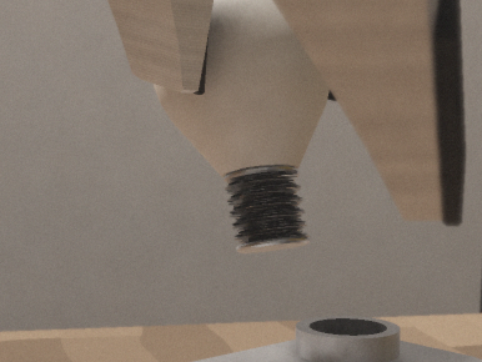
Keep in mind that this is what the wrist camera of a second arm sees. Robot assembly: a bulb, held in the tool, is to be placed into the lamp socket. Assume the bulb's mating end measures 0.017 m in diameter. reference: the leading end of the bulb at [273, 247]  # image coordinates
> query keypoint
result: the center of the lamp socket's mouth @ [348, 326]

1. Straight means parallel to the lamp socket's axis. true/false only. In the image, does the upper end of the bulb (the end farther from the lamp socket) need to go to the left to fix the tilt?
false
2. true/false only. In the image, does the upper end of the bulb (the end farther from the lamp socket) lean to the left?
true
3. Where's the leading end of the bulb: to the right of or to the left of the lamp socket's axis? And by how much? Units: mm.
16.9 mm left
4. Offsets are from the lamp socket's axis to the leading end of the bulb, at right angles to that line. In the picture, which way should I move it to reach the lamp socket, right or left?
right
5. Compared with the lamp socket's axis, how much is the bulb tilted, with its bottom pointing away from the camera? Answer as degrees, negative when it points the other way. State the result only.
-13
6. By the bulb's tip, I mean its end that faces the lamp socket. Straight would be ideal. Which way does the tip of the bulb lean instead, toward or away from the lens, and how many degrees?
Toward the lens, 13°
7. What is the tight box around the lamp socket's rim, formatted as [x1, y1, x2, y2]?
[309, 318, 387, 335]
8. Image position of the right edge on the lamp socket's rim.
[387, 327]
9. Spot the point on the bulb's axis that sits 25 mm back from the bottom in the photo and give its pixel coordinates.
[254, 135]
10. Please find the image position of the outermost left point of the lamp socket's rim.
[309, 325]
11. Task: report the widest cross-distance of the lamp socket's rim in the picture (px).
78
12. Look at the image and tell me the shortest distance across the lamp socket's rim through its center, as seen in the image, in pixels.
17
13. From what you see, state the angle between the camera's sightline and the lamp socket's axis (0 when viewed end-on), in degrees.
77
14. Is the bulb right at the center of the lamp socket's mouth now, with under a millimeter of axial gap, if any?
no
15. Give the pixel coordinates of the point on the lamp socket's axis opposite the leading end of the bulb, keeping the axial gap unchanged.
[349, 251]
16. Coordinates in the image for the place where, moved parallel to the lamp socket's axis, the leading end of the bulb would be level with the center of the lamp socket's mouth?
[274, 324]
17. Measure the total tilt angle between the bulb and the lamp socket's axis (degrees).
16
